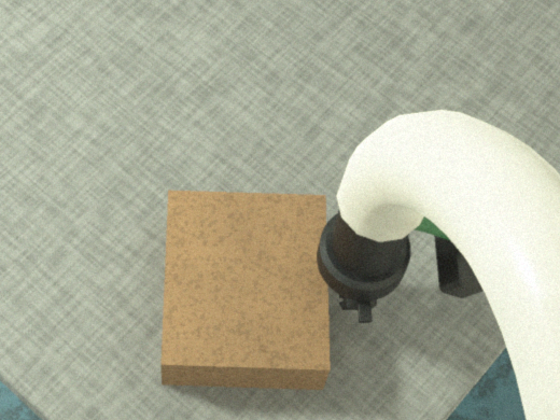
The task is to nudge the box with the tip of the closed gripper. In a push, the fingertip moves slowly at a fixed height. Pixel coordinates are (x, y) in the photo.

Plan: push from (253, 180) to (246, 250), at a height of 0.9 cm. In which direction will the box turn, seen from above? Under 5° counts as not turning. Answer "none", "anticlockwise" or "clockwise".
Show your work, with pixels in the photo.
In the photo, it goes mostly down.
The center of mass is at (244, 288). Projected to the push's height, it's at (243, 296).
The push's line passes through the center of mass.
Pushing down, through the center of mass, slides it with almost no turn.
Answer: none
